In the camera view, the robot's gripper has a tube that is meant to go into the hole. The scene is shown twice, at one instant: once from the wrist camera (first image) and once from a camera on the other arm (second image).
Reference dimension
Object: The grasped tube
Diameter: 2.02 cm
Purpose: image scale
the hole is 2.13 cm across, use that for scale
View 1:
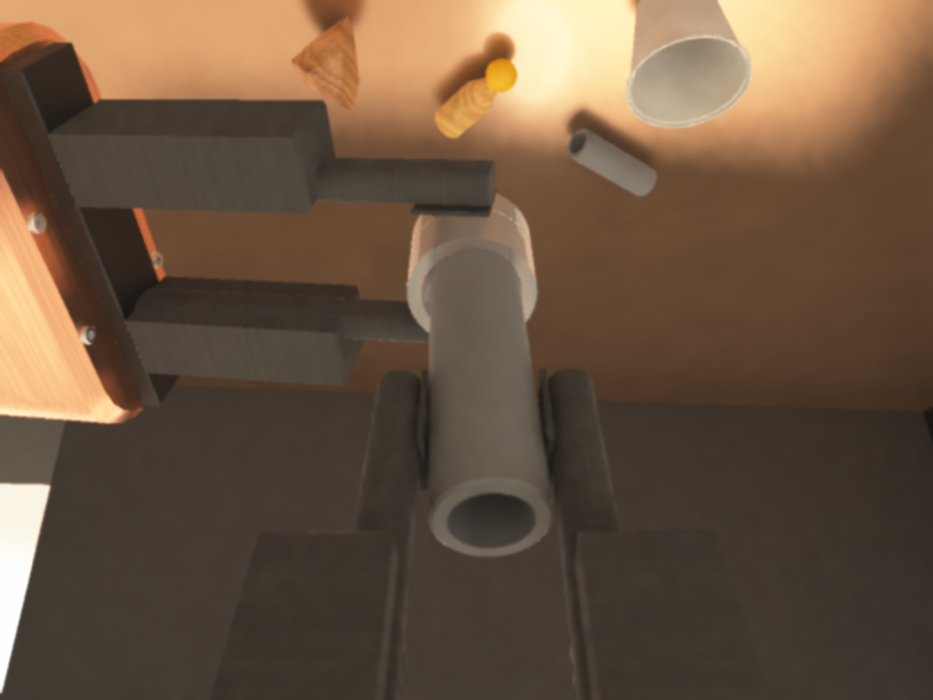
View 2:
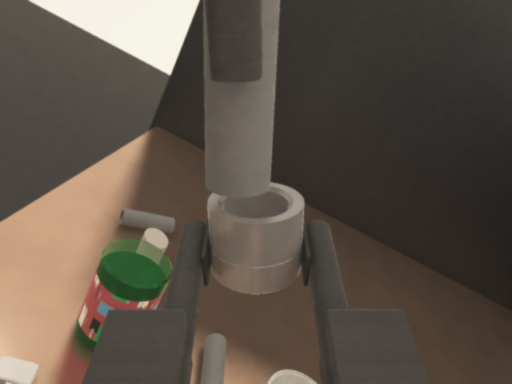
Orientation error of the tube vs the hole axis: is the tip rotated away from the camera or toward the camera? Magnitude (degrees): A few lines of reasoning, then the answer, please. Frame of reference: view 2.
Tip at (237, 184)
20 mm back along its center line: (239, 122)
If it were straight, that would be at (236, 122)
The difference has a component of 0.5 px away from the camera
At about 0.9 px/mm, that's 0.5 / 0.9 = 0.6 mm
Its tail end leans asin(0.6 / 20) = 2° that way, so its tip points toward the camera
Final answer: Toward, 2°
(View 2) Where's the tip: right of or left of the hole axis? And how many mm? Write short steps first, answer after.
Tip at (237, 184), hole at (255, 200)
Gap along the axis ≈ 5.1 mm
Pushed straight in, it lands at (238, 199)
Its miss has a component of 17.5 px left
Scale that way ≈ 3.14 px/mm
Offset = 17.5 / 3.14 = 5.6 mm
Final answer: Left, 5.6 mm
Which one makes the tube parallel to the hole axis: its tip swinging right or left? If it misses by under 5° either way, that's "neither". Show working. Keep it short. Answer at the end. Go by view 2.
Tip at (237, 184)
20 mm back along its center line: (239, 122)
If it were straight, that would be at (236, 122)
The difference has a component of 2.6 px right
At about 3.4 px/mm, that's 2.6 / 3.4 = 0.8 mm
Its tail end leans asin(0.8 / 20) = 2° that way, so its tip points left
Final answer: neither
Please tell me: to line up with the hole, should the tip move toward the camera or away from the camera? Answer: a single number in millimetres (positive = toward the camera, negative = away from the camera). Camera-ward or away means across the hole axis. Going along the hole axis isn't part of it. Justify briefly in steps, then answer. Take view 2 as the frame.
View 2: tip at (237, 184), hole at (255, 200)
View 1: tip at (474, 286), hole at (472, 295)
Let g be the gap along the axis, d the offset away from view 2's camera, and s the offset to the right in view 2
s ≈ -5.6 mm
In view 2 it looks 4.9 mm out along the axis: 0.9 g + 0.44 d + 0.01 s = 4.9
In view 1 it looks 0.6 mm across the axis (right is positive): 1.0 d + 0.06 s = 0.6
Solving: g = 5.0 mm, d = 0.9 mm
Final answer: 0.9
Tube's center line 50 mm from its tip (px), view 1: (486, 452)
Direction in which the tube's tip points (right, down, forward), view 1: [-0.03, -0.64, 0.76]
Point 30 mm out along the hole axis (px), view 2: (255, 106)
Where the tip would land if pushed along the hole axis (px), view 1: (474, 274)
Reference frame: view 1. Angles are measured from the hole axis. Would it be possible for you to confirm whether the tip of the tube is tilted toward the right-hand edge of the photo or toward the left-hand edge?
It is tilted toward the left-hand edge.
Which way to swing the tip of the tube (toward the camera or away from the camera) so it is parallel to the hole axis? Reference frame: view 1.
Away
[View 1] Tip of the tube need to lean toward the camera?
No
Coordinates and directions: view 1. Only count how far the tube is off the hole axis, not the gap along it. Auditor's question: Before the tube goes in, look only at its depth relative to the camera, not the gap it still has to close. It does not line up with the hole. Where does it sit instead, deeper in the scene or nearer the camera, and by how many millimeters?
Nearer the camera, 5.6 mm
